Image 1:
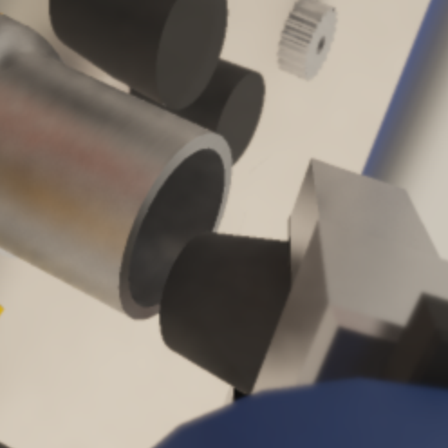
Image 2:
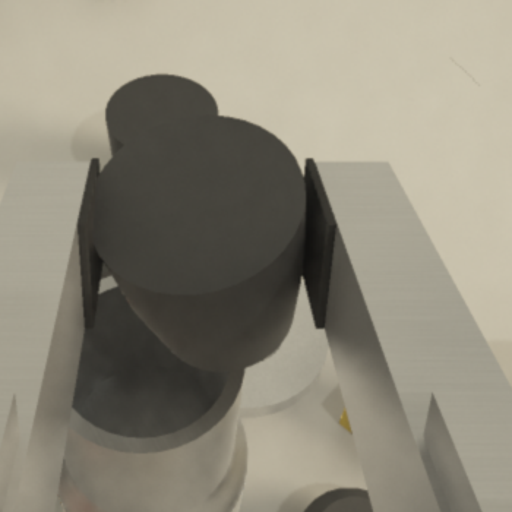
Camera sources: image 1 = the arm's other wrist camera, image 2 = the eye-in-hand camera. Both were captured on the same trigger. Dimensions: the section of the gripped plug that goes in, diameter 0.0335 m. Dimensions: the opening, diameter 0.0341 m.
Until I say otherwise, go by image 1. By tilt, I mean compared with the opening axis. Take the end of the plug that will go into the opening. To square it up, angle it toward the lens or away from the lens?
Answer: Toward the lens
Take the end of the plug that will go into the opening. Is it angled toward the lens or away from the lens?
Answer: Away from the lens
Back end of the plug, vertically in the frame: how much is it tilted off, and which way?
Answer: 8°, up
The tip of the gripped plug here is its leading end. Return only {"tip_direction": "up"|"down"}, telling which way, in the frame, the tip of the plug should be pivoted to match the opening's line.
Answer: {"tip_direction": "up"}
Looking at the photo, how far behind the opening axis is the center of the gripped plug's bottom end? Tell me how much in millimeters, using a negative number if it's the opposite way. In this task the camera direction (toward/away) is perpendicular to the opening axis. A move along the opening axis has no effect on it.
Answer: 15.3
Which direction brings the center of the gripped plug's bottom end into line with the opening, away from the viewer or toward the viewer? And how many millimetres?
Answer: 15.3 mm toward
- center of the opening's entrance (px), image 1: [180, 230]
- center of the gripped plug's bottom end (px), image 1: [195, 292]
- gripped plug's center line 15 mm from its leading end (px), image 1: [254, 312]
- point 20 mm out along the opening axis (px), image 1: [267, 273]
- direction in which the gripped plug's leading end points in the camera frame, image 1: [-0.90, -0.31, 0.32]
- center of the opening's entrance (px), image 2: [143, 354]
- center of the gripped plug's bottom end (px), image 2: [224, 307]
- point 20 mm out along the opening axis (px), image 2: [139, 299]
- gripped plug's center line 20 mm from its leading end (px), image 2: [209, 254]
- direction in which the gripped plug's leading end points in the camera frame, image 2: [0.18, 0.55, 0.82]
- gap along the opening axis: 3.2 mm
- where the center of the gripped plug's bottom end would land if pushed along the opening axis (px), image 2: [224, 315]
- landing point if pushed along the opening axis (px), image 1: [182, 286]
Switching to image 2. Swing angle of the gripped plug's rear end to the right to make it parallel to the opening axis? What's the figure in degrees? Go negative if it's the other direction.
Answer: 11
